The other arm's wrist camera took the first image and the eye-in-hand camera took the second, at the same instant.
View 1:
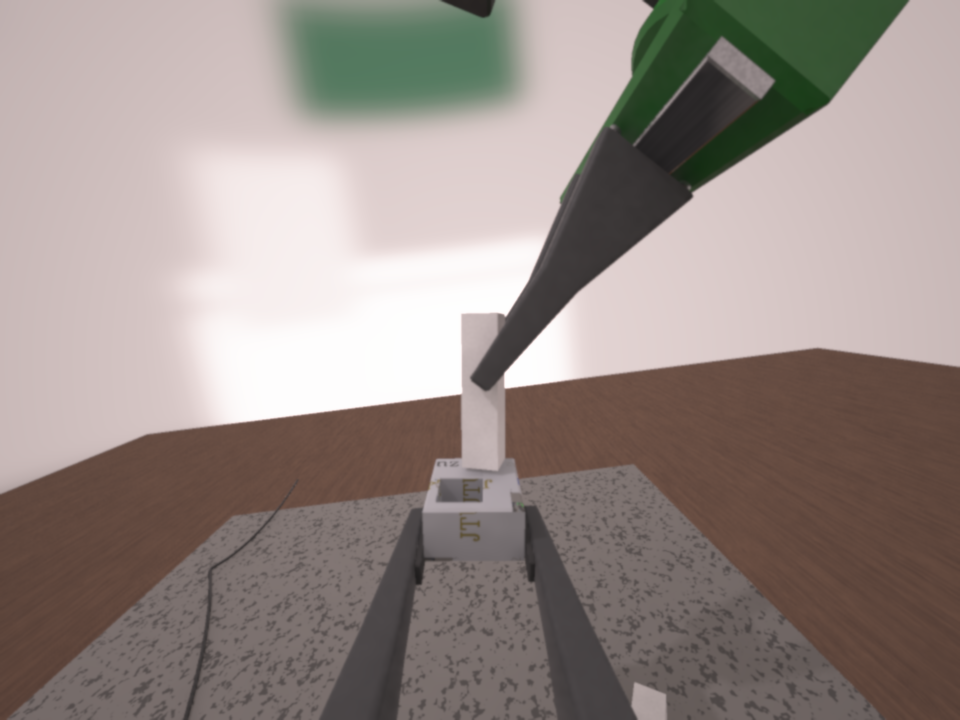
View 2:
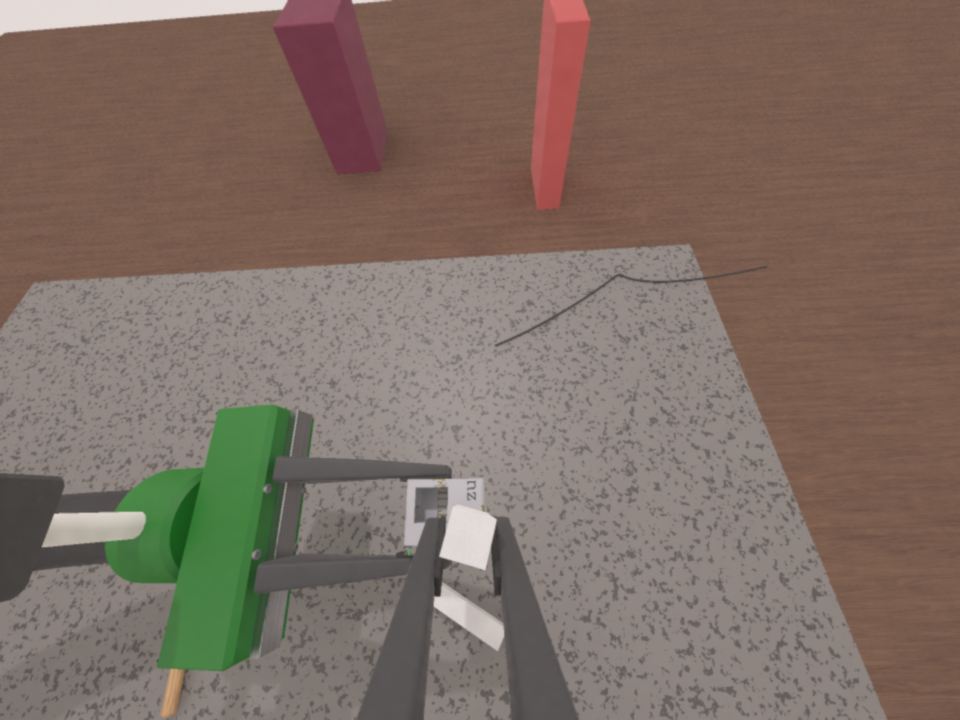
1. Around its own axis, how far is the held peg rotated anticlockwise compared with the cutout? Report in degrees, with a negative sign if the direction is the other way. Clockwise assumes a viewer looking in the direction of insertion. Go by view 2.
-15

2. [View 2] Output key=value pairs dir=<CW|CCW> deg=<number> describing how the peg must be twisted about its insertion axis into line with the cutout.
dir=CCW deg=15

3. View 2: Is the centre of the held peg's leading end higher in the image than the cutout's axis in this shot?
no

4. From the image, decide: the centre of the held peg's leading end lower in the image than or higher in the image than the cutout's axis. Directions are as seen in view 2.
lower

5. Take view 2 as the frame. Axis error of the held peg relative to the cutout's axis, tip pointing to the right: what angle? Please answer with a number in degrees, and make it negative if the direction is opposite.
-6

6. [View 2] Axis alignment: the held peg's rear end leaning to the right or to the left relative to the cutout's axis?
right

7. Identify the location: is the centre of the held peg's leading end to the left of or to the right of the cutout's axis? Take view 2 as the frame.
right

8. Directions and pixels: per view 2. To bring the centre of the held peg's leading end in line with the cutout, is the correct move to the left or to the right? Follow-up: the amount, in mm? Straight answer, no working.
left, 19.9 mm

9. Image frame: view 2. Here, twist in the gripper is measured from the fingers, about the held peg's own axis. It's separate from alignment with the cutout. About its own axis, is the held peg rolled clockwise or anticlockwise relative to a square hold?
clockwise
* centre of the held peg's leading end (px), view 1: (484, 462)
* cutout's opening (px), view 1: (460, 489)
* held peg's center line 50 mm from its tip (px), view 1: (483, 350)
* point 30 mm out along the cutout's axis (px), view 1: (459, 415)
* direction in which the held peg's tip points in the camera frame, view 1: [0.01, 1.00, 0.08]
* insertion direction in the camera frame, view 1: [0.01, 0.98, 0.18]
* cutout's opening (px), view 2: (431, 504)
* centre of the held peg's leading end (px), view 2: (468, 524)
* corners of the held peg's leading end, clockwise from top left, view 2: (457, 504), (487, 512), (479, 545), (449, 537)
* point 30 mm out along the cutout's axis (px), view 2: (418, 506)
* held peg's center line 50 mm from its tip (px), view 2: (468, 533)
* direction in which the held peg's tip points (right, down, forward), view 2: [-0.03, 0.36, 0.93]
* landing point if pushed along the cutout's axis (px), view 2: (468, 524)
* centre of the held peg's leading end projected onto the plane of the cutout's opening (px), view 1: (484, 465)

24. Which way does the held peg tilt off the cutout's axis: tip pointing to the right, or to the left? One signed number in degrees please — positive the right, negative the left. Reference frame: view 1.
0
